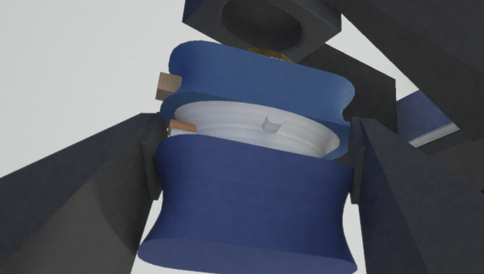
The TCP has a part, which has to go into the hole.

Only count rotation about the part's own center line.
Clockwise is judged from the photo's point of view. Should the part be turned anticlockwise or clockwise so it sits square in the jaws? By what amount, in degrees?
anticlockwise, 19°
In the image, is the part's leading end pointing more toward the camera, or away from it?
away
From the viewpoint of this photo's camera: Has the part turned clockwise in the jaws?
yes
